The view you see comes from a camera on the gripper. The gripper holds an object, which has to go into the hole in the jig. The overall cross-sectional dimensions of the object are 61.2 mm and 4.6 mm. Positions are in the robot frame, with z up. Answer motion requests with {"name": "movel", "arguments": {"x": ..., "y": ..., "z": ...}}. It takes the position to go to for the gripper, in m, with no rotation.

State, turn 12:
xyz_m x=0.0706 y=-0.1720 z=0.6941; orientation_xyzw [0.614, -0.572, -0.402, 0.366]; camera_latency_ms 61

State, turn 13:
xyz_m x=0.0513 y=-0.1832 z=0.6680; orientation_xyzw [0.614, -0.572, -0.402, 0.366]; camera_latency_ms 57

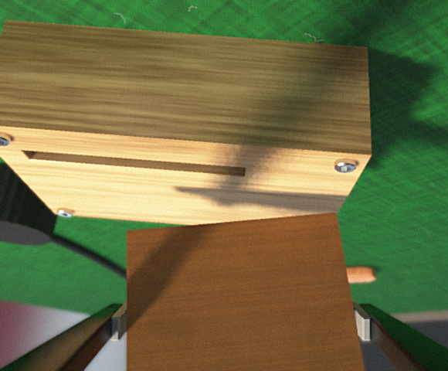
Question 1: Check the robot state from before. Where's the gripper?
x=0.0513 y=-0.1832 z=0.6680
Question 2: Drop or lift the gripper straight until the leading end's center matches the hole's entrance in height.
{"name": "movel", "arguments": {"x": 0.0513, "y": -0.1832, "z": 0.6565}}
